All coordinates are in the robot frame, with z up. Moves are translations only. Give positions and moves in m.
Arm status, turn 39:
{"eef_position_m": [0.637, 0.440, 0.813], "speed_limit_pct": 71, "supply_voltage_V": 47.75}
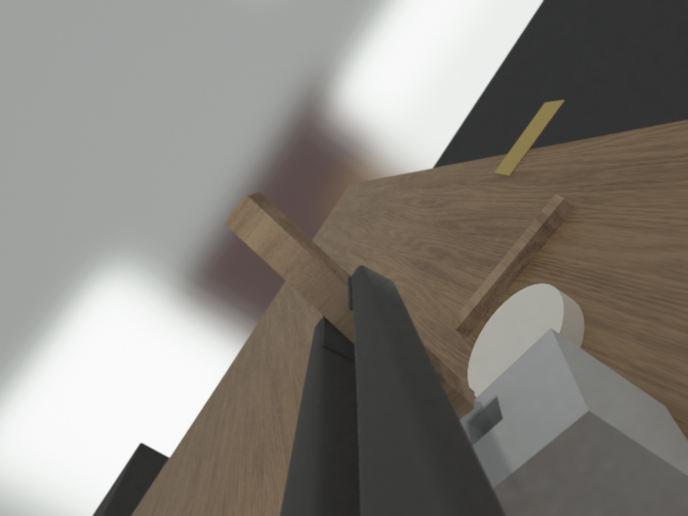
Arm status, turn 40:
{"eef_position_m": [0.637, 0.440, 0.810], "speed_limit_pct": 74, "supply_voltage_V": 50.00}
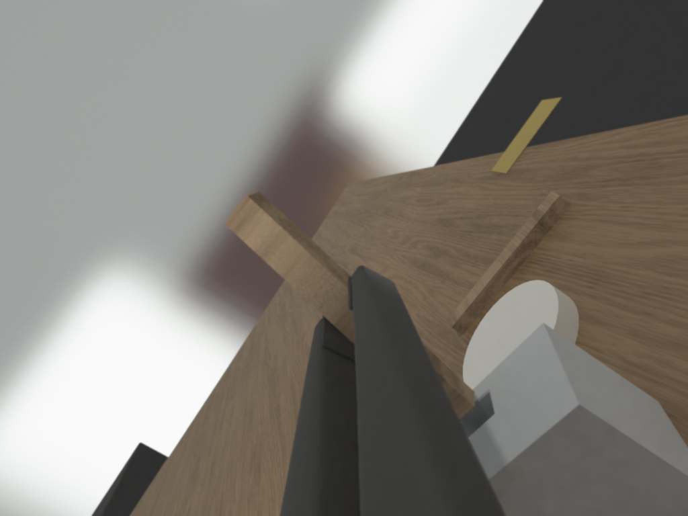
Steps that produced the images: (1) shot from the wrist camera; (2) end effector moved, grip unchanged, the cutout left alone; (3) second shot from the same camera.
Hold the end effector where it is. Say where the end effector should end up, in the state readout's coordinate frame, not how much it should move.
[0.637, 0.440, 0.810]
